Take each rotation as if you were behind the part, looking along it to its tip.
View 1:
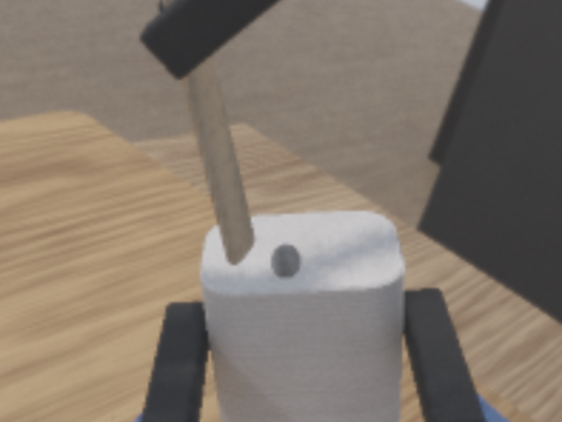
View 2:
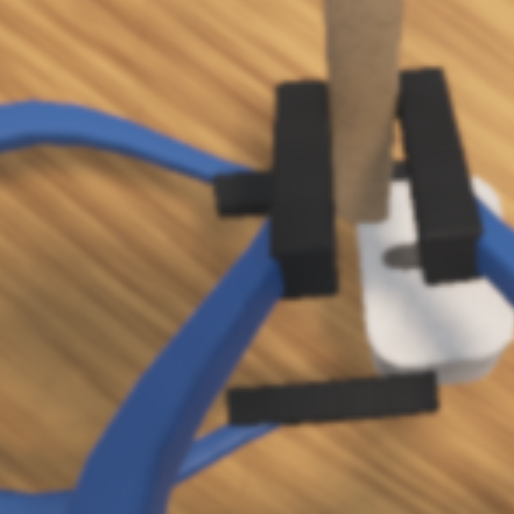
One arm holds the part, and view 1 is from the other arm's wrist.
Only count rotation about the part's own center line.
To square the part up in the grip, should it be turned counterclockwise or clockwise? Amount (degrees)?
Counterclockwise, 14 degrees
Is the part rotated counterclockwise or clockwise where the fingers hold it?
Clockwise
